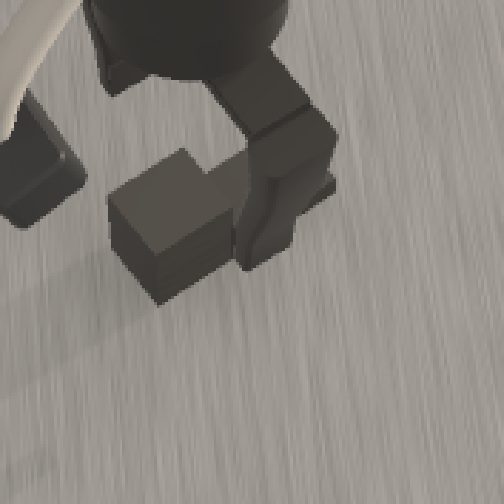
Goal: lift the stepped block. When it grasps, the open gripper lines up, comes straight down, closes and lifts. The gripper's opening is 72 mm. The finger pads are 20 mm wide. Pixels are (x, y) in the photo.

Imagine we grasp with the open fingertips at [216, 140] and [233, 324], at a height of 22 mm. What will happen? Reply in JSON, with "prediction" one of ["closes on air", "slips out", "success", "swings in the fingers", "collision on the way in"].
{"prediction": "slips out"}
